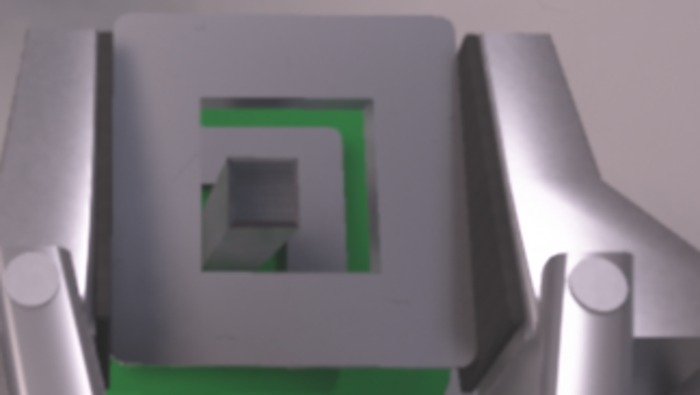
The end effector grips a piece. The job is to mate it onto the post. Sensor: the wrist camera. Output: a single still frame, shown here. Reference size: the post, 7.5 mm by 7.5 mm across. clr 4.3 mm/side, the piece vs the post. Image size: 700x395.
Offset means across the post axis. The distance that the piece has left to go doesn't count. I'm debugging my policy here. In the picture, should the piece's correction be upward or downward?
Upward
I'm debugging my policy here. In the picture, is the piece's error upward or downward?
Downward
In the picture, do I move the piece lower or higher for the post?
Move it higher in the picture.
